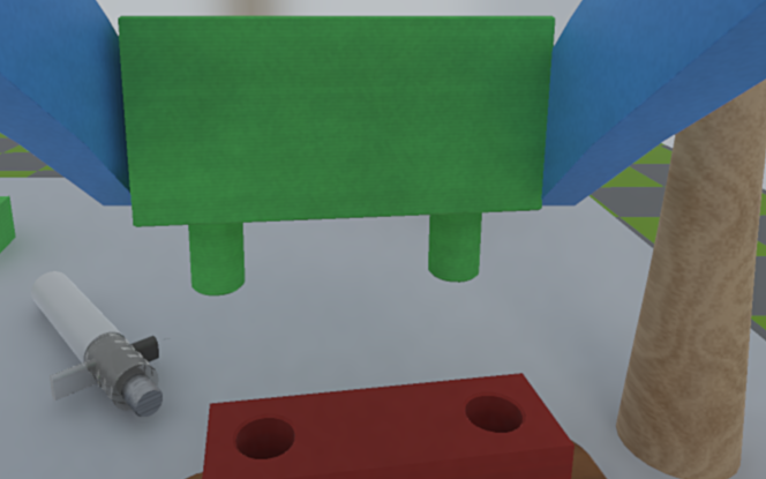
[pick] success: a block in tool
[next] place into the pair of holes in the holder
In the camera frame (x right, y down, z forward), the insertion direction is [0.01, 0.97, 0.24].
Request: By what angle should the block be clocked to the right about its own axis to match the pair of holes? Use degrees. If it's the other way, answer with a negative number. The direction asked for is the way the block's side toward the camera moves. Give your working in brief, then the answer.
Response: Across its bottom, its midline runs from [192, 287] to [476, 271]
Matched to the pair of holes, that would run from [192, 288] to [475, 271]
So it's rolled about 1° to the left
So: 1
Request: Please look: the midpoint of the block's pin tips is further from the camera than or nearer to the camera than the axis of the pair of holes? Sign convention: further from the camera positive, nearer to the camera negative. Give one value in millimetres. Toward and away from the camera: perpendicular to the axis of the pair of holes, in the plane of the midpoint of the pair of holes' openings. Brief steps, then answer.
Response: Bottom at [338, 279], pair of holes at [382, 423]
Gap along the axis ≈ 24.0 mm
Pushed straight in, it lands at [339, 406]
Its miss has a component of 16.1 px further from the camera
Scale that way ≈ 3.95 px/mm
Offset = 16.1 / 3.95 = 4.1 mm
So: 4.1
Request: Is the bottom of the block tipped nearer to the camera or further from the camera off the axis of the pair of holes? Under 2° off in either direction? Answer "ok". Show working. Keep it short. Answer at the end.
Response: If it were straight, the block would be seen about 64° from end-on
It's seen about 65° from end-on
Its upper end leans 65 - 64 = 1° further from the camera, so its bottom points nearer to the camera
So: ok
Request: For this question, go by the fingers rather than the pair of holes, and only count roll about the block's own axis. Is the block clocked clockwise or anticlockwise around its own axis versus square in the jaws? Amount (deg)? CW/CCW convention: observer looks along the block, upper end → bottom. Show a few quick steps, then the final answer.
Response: Across its bottom, its midline runs from [192, 287] to [476, 271]
Square in the fingers, that would run from [195, 279] to [481, 279]
So it's rolled about 7° anticlockwise
So: anticlockwise, 7°
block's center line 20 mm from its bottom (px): [338, 160]
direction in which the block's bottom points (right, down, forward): [0.00, 0.98, 0.21]
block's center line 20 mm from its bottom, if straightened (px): [337, 161]
